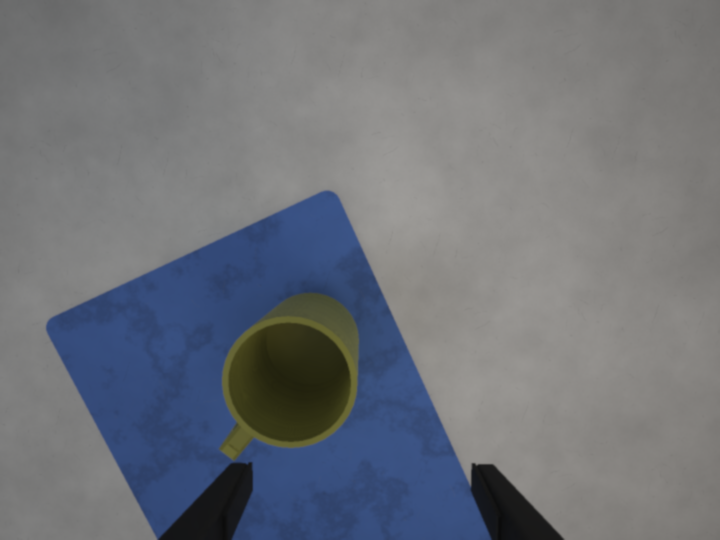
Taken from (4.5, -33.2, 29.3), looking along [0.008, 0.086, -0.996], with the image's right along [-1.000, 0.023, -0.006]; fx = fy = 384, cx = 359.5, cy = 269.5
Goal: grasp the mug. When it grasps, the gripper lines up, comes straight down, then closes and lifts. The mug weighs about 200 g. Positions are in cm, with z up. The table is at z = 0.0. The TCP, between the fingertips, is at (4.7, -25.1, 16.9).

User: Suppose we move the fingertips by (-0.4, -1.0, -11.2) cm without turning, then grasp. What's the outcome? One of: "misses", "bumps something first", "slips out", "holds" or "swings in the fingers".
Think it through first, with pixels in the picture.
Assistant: Open fingertips: (308, 351) and (426, 351)
Their height above the table: 5.7 cm
Way in: clear.
The fingers overlap it by 3.1 cm from their tips.
Width at the pads: 0.4 cm
Once gripped, the pads press on it head-on.
Weight: about 200 g
Center of mass: (297, 361), 4.0 cm horizontally from the middle of where it's gripped
The pads can hold that.
Answer: holds

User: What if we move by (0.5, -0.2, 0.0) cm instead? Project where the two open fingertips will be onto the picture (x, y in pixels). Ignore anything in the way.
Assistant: (238, 469) and (456, 470)

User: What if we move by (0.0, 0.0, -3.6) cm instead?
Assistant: (276, 424) and (447, 424)

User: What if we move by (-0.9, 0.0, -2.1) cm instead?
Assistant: (291, 441) and (478, 442)

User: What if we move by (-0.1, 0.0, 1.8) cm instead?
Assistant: (237, 514) and (490, 515)
